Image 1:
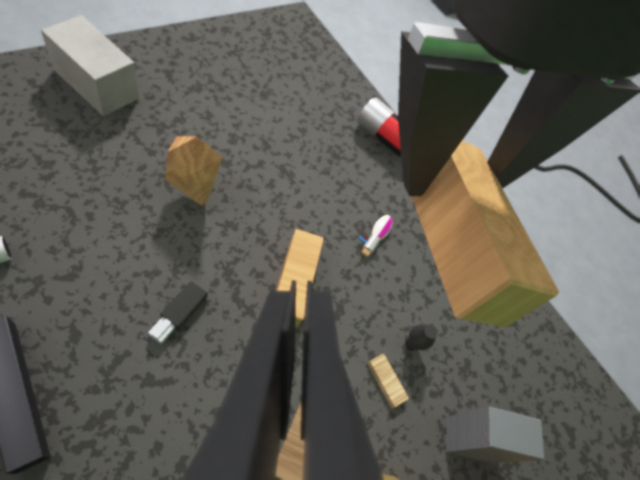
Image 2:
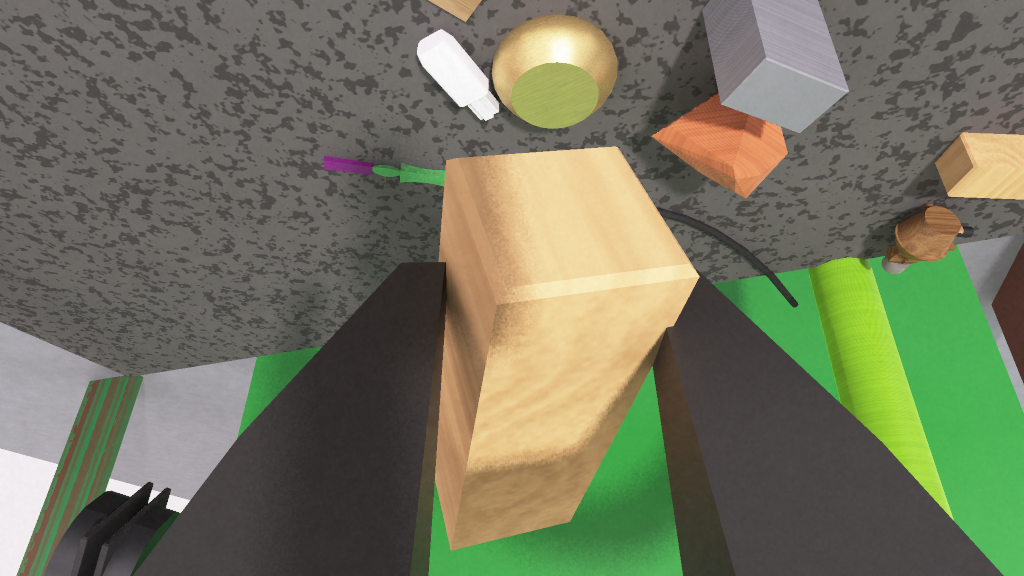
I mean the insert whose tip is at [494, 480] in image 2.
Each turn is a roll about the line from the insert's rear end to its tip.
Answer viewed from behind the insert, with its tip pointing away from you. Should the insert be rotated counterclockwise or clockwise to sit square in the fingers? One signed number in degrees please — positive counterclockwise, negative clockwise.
-16
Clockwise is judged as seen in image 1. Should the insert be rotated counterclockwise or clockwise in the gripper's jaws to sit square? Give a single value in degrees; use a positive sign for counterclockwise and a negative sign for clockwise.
16
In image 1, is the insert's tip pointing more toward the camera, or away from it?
toward
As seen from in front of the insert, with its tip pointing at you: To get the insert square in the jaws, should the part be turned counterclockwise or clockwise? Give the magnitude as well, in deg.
16 degrees counterclockwise
